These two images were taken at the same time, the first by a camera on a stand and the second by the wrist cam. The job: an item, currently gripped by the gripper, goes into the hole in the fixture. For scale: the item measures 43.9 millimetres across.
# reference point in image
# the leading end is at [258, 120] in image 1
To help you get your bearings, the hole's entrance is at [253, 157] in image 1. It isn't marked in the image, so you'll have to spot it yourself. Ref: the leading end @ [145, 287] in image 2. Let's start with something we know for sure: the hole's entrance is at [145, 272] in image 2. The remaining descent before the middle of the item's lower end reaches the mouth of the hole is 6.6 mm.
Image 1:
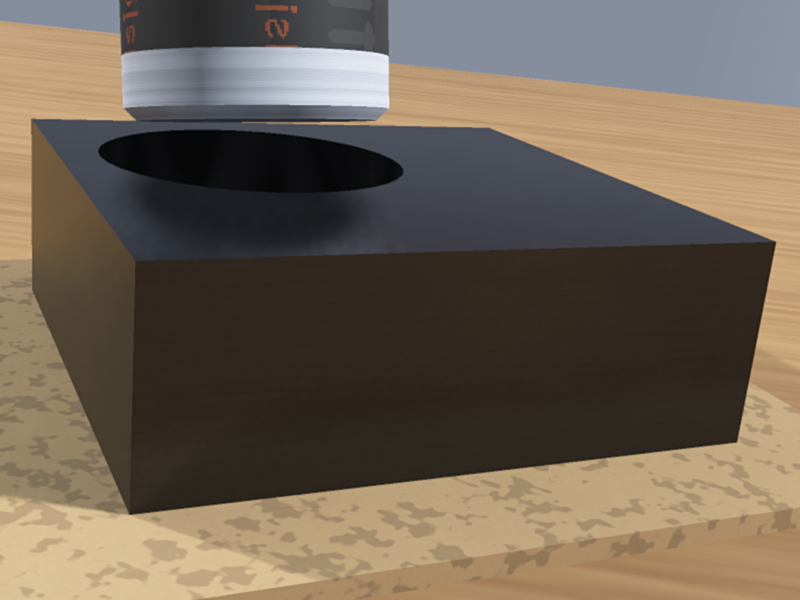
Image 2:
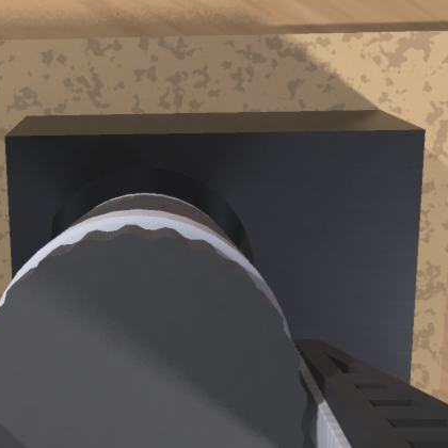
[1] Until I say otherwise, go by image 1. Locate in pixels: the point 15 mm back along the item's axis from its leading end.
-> [256, 29]

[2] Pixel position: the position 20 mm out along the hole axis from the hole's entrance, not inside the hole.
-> [260, 38]

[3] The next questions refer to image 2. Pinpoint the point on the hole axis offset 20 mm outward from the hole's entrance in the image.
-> [145, 305]

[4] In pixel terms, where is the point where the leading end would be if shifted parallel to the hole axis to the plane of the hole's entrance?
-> [145, 277]

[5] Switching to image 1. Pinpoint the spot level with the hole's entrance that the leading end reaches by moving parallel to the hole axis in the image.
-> [256, 159]

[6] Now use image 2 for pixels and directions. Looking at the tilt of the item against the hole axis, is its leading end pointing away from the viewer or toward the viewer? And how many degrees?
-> Away, 11 deg

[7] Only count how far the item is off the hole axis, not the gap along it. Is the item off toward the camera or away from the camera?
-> away from the camera

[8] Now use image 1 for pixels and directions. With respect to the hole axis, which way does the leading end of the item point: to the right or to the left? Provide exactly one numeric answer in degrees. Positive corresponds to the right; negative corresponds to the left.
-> 4

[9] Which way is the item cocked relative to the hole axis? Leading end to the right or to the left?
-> Right
